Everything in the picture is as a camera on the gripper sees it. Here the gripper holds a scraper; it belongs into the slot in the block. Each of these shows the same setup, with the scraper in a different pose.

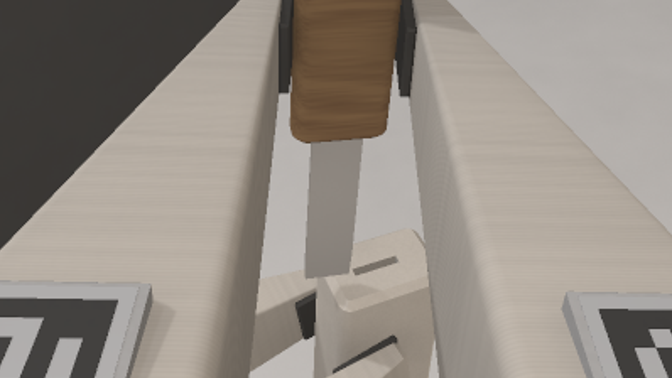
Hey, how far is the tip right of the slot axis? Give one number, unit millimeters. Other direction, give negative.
-12.3
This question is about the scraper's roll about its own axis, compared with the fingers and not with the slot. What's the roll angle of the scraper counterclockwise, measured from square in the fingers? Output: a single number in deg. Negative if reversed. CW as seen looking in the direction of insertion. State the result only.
11

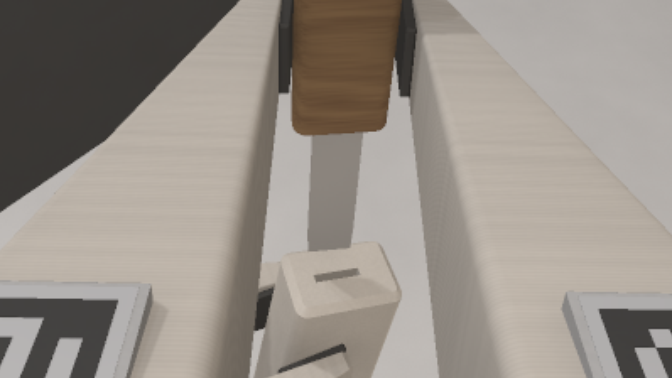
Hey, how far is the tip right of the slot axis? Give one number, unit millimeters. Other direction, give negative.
-4.0
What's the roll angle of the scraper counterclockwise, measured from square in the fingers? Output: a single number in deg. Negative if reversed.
8

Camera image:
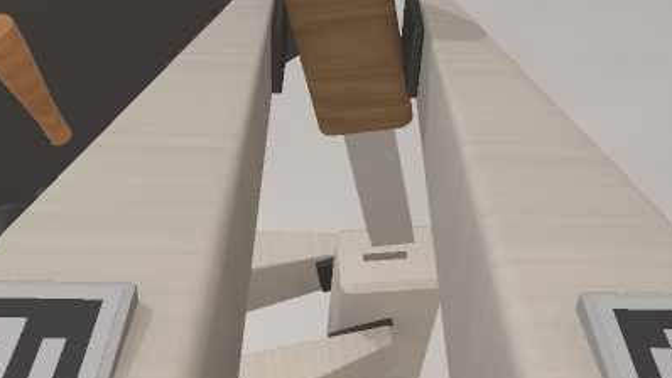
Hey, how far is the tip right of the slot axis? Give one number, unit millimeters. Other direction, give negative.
1.5
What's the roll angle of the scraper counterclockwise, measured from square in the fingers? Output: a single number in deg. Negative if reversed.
0

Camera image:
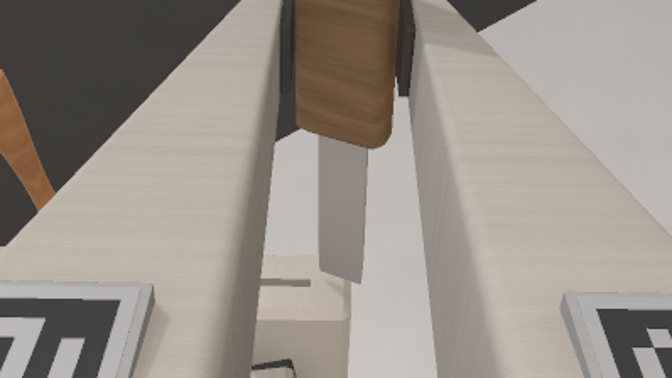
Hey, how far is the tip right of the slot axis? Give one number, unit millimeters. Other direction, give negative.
13.8
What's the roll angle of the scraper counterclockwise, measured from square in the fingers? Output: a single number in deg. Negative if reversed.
-23

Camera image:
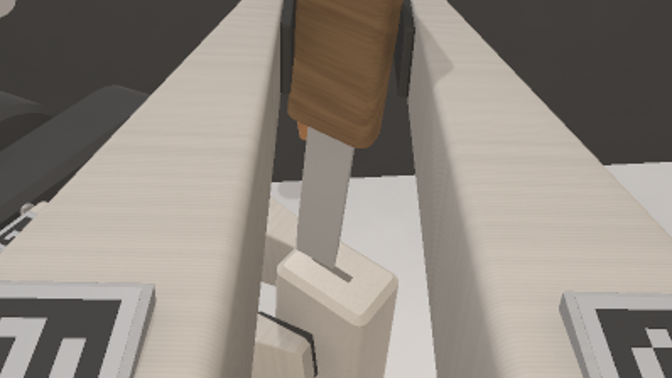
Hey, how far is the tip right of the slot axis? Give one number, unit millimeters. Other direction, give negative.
-4.7
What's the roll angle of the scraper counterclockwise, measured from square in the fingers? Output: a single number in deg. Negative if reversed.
-29

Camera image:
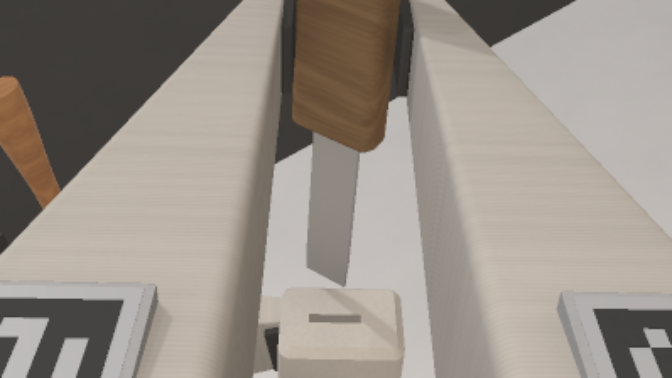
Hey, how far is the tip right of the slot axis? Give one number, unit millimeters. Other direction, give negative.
-2.8
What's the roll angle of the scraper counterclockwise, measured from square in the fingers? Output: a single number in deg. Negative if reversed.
-32

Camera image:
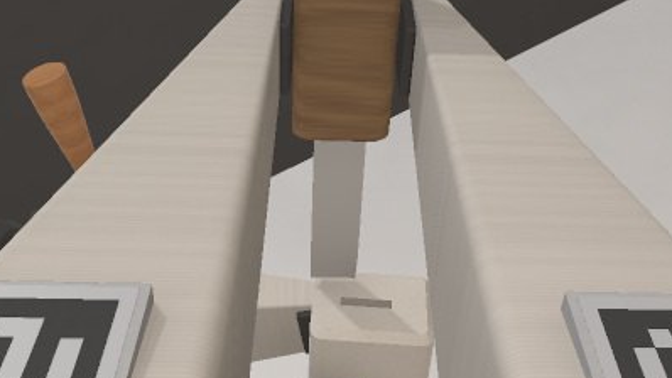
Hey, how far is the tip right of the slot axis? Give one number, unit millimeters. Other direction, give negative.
-8.7
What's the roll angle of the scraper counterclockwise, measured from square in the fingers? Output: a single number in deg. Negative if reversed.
0

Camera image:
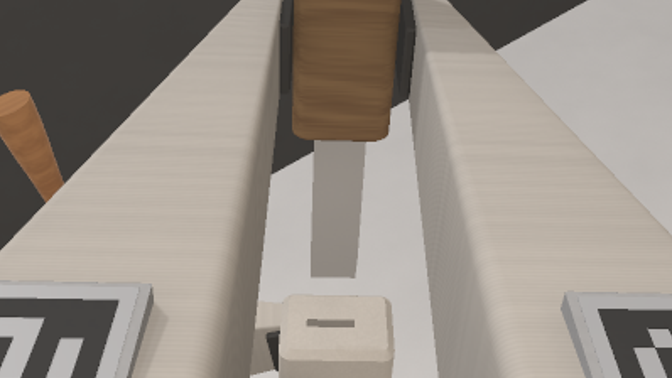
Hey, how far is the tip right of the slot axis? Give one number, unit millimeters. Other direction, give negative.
0.0
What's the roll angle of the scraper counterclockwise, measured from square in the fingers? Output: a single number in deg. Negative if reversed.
0
